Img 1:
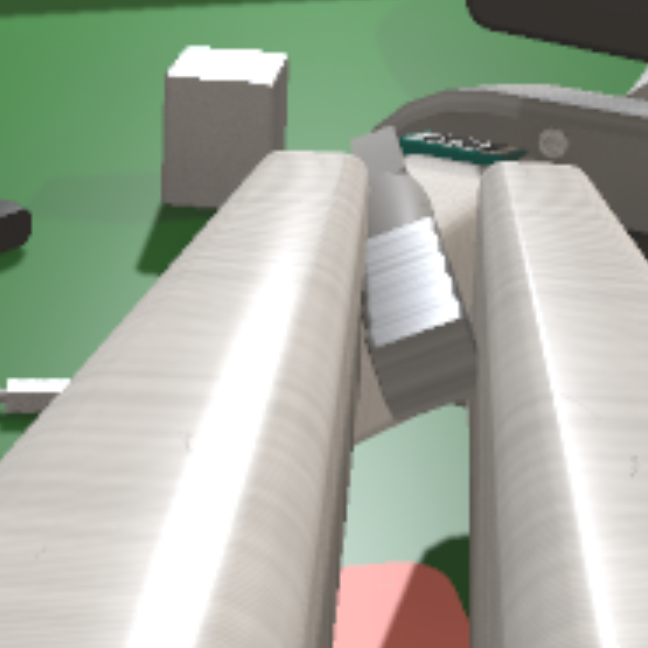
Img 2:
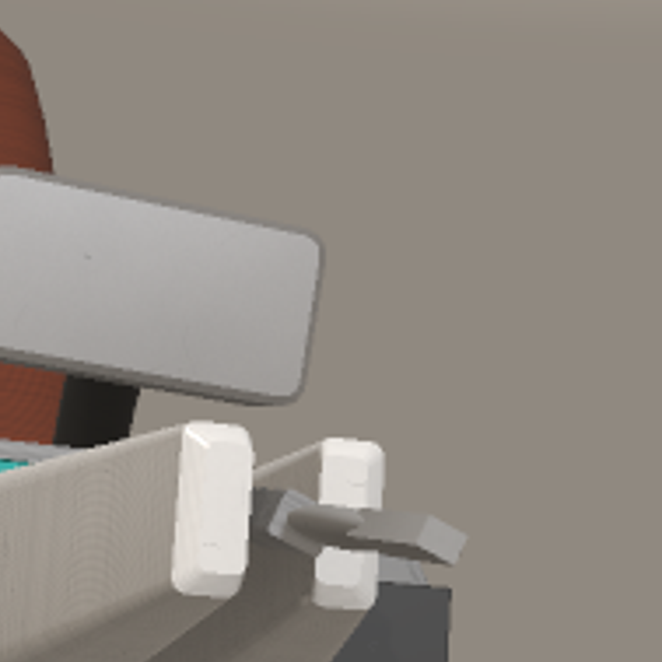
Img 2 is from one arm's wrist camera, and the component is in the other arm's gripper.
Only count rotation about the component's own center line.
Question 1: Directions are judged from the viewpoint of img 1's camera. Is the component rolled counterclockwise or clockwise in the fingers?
Counterclockwise
